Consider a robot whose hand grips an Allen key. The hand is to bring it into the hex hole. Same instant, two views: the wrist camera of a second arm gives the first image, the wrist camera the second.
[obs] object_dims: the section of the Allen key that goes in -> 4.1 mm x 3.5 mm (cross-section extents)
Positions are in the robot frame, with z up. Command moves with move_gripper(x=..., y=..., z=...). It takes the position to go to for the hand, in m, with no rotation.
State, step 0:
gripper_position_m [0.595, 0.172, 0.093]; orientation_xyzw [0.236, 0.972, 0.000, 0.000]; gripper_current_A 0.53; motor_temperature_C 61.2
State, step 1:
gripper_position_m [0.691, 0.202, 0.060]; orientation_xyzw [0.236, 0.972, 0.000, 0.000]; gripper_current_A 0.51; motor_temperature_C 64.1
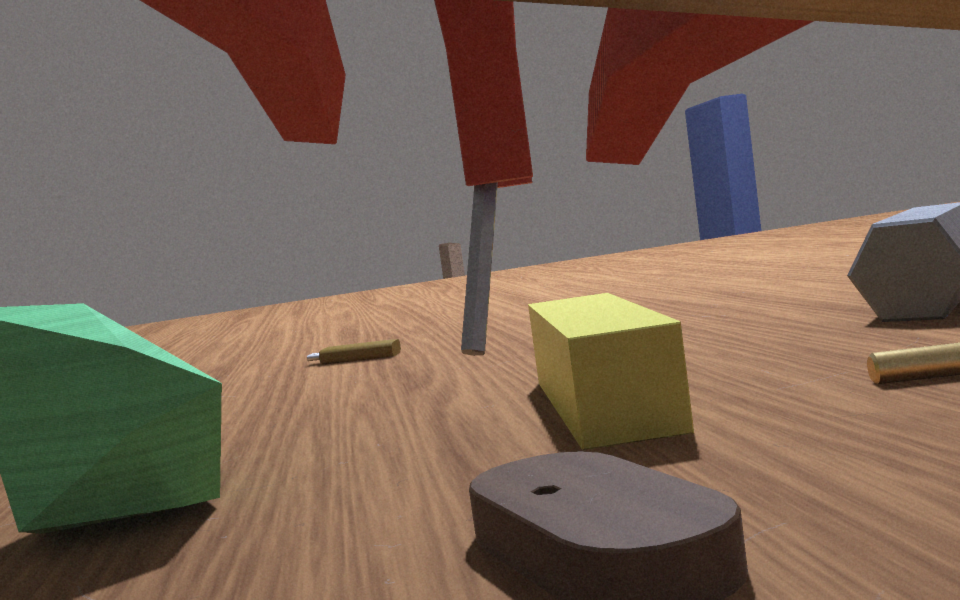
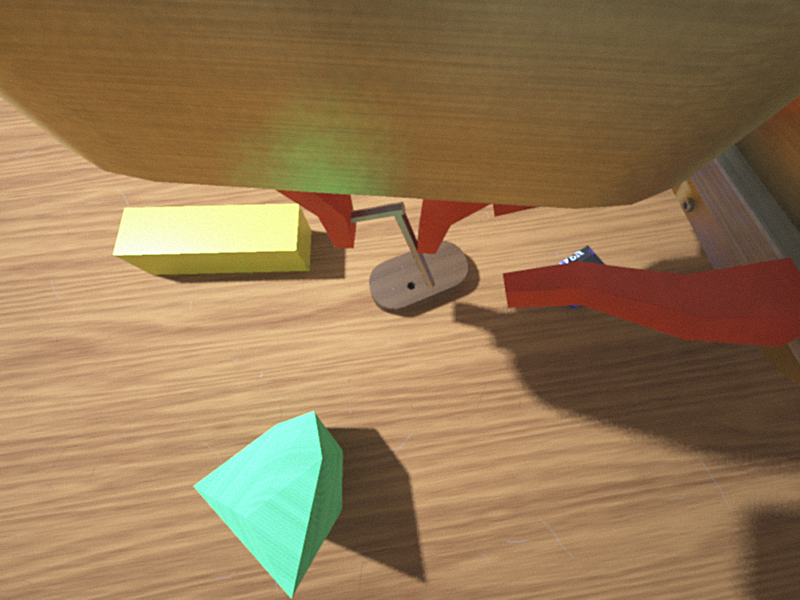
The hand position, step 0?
[0.595, 0.172, 0.093]
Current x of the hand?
0.691 m
